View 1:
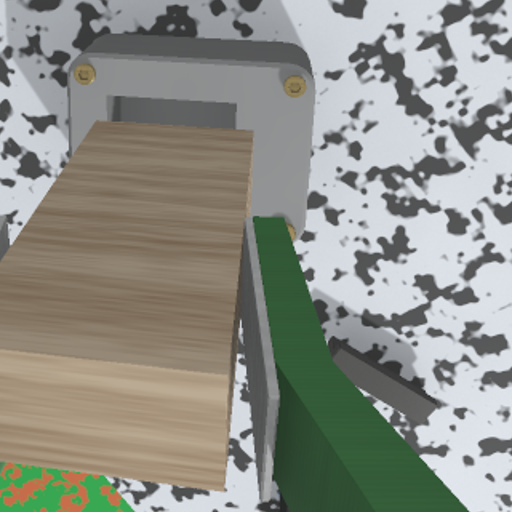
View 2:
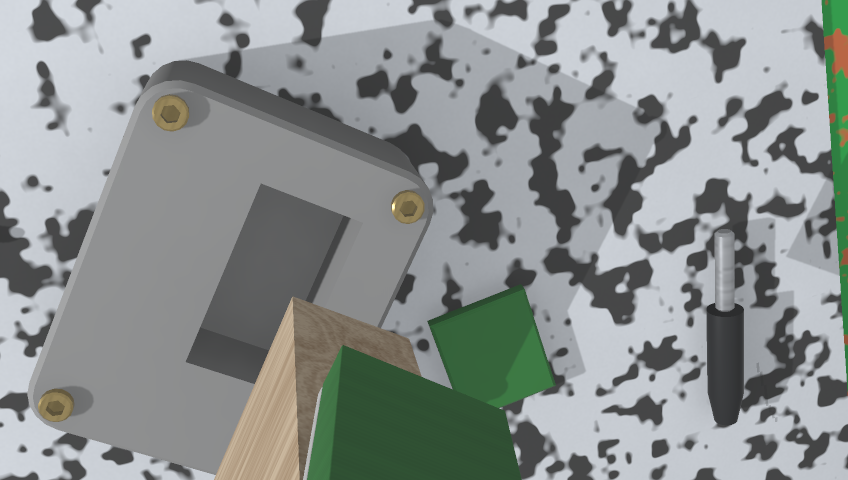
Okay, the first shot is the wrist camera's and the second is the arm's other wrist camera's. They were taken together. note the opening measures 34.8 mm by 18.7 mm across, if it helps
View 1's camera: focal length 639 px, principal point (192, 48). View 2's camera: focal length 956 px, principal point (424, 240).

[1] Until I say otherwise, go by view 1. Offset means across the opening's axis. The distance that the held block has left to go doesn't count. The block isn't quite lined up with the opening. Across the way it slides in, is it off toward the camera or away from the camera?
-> toward
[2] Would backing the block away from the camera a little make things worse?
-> No
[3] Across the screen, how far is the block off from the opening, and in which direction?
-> 3 mm to the right
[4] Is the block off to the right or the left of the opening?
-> It's off to the right.
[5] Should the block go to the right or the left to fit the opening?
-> It should go to the left.
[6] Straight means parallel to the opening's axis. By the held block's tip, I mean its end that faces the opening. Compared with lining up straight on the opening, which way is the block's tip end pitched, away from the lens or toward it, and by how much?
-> Toward the lens, 3°
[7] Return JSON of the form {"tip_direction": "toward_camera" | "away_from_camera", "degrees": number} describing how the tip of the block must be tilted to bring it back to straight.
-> {"tip_direction": "away_from_camera", "degrees": 3}
